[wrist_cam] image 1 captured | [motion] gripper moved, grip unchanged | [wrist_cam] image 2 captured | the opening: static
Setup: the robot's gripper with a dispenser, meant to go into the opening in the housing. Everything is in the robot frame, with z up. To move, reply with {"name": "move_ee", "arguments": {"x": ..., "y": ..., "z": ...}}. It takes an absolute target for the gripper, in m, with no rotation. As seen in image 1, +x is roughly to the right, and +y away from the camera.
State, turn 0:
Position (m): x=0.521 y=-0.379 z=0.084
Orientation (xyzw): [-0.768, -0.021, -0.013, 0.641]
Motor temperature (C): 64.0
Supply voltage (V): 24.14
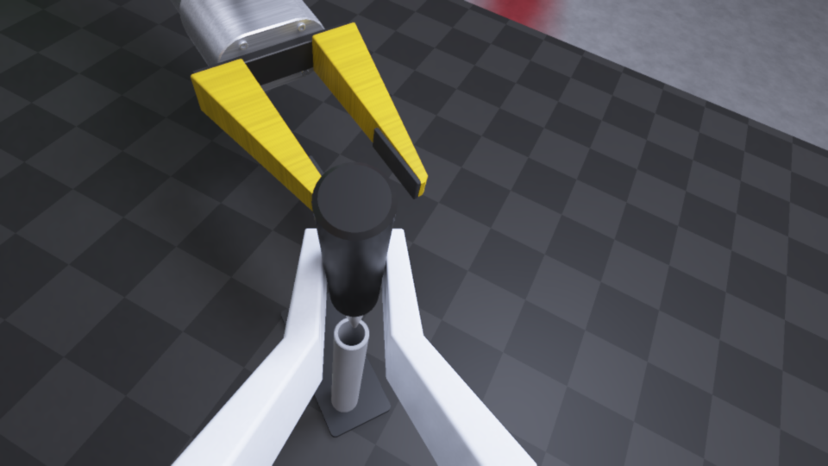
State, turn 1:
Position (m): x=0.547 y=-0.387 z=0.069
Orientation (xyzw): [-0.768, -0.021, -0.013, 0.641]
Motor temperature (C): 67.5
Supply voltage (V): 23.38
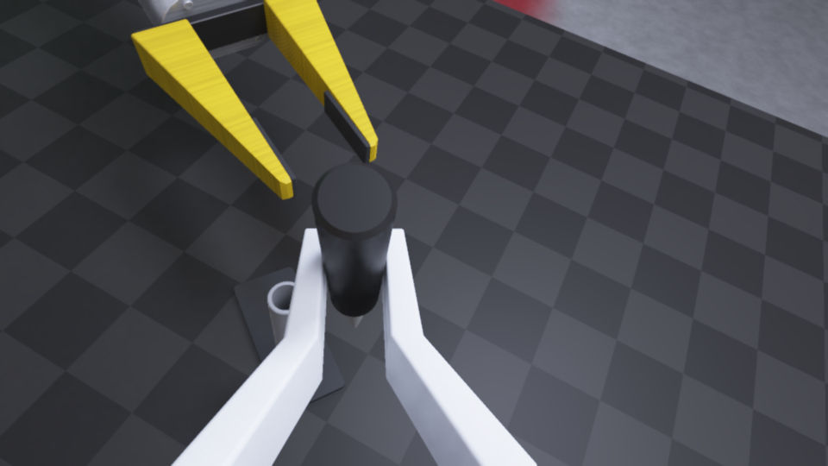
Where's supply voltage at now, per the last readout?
23.38 V
